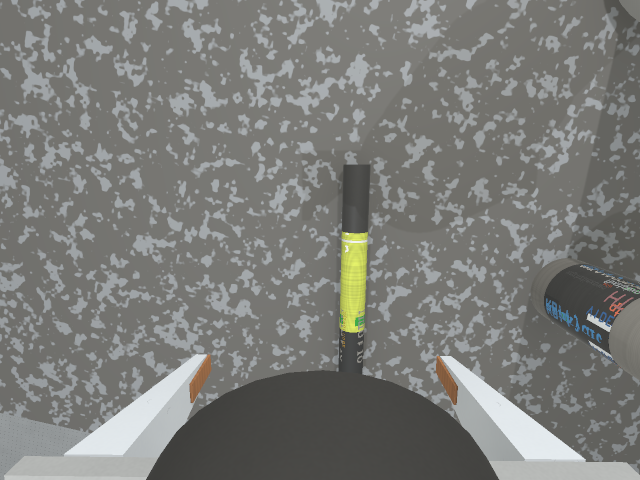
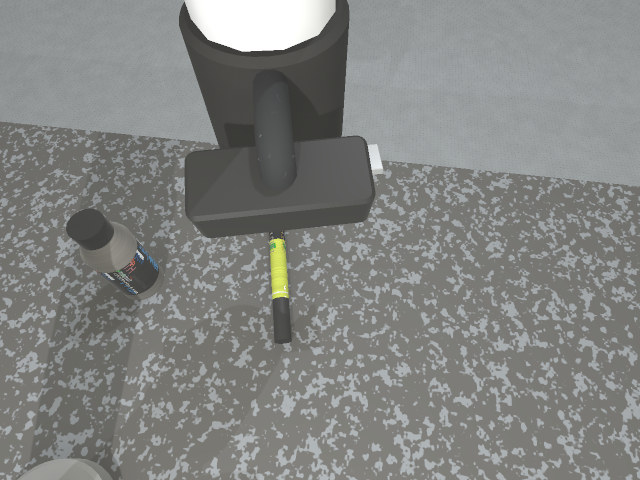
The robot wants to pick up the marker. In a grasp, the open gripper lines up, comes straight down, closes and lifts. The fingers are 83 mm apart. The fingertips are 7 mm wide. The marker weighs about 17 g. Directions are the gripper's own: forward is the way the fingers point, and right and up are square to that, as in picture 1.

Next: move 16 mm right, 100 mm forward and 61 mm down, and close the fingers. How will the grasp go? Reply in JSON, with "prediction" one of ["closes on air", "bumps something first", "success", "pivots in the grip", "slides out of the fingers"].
{"prediction": "success"}

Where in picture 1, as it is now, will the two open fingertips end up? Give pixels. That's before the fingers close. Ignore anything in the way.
(284, 368) and (409, 369)

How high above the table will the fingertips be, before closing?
7 mm

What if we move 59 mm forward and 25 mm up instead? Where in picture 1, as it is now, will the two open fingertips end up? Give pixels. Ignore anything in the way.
(243, 258) and (404, 259)

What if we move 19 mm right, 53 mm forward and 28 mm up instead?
(279, 255) and (447, 256)
